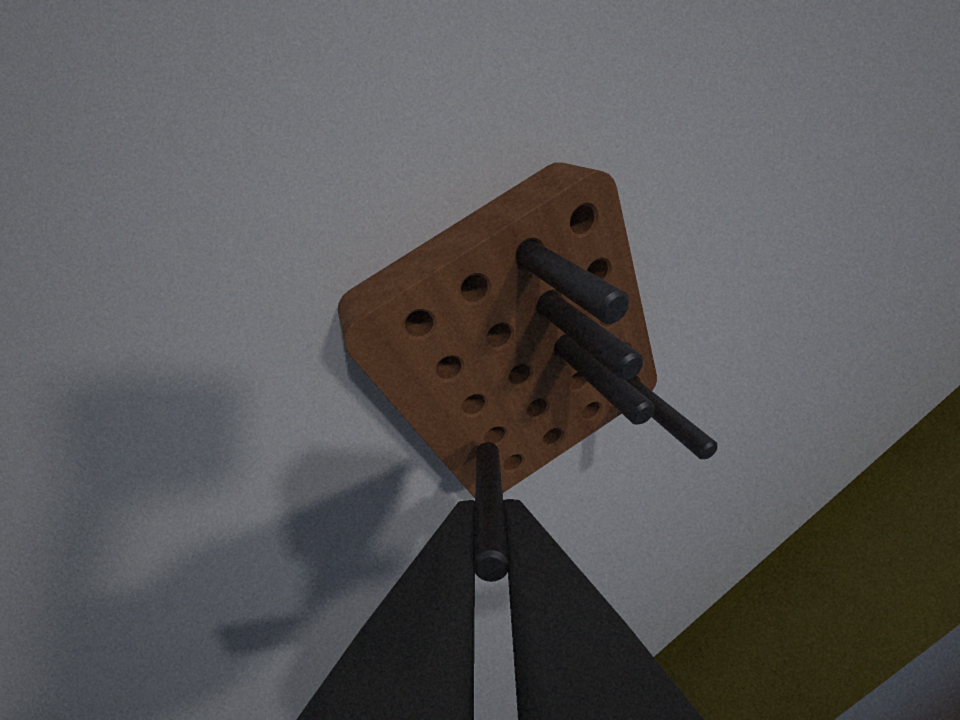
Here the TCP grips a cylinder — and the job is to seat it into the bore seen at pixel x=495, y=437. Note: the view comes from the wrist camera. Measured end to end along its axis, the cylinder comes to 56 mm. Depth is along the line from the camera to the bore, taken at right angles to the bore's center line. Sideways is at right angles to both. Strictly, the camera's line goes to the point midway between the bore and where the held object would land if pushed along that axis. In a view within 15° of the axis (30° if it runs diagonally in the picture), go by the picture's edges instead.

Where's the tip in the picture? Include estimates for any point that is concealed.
(487, 451)

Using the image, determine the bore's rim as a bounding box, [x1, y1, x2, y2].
[485, 428, 505, 445]

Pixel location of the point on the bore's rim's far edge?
(499, 443)

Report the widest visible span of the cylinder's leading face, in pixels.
17 px

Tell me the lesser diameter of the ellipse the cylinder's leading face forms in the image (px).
16 px

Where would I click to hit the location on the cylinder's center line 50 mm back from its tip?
(490, 550)

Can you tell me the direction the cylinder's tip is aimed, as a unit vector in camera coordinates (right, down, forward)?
[0.01, -0.22, 0.98]

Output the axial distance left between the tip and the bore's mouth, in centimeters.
0.76 cm

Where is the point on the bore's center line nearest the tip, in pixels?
(504, 451)

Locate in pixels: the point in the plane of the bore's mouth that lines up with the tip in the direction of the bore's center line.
(479, 436)

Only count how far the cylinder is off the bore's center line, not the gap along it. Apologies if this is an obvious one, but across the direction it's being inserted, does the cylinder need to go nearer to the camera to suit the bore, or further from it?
further

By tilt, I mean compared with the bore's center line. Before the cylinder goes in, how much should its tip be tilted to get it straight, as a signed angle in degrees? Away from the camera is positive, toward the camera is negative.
-26.7°

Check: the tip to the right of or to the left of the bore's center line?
Left

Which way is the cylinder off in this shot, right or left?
It's off to the left.

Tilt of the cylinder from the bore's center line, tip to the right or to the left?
Right

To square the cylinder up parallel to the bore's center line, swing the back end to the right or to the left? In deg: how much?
Right, 11.2°

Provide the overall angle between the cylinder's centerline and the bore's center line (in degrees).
28.8°
